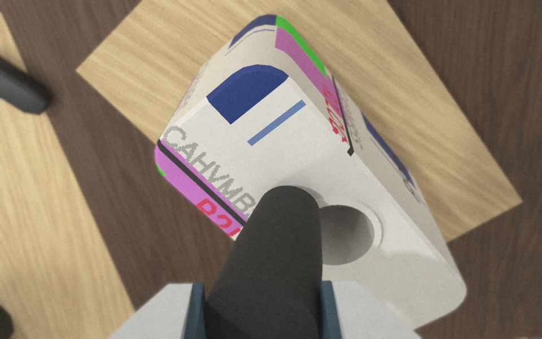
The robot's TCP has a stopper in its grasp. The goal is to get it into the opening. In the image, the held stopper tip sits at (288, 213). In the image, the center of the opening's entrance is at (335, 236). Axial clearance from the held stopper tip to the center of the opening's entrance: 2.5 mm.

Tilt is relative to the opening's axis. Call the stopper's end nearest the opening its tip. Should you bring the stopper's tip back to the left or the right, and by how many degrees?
The left, 7.3°

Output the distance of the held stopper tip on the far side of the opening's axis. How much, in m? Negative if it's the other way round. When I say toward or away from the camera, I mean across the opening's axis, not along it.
-0.0105

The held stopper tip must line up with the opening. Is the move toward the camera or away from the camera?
Away

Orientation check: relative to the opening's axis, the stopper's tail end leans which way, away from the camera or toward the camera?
Toward

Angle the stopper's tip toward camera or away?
toward

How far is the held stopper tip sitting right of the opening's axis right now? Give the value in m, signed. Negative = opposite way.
-0.0117

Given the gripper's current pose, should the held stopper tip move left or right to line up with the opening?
Right
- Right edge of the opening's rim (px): (374, 234)
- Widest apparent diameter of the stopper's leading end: 63 px
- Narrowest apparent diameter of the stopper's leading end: 53 px
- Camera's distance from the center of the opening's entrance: 11.8 cm
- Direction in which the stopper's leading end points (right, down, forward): [0.17, -0.44, 0.88]
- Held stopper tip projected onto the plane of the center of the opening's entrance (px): (288, 207)
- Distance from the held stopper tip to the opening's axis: 0.0157 m
